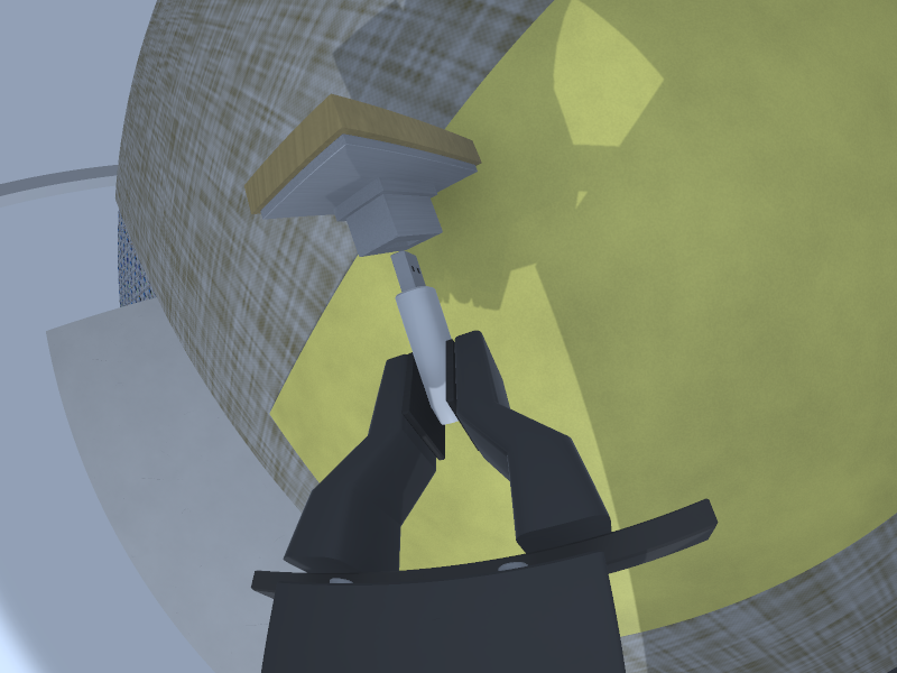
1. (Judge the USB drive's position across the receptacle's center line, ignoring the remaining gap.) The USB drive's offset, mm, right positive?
-1.0 mm

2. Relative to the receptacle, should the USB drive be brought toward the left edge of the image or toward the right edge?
It should be brought toward the right edge.

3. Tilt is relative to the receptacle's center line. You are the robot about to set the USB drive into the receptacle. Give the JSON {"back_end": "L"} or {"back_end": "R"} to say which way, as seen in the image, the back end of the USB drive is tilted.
{"back_end": "L"}

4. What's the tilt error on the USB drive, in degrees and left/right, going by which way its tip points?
2° right

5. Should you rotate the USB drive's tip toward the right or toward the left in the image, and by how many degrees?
Toward the left, 2°

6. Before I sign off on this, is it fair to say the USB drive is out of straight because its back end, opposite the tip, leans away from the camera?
No
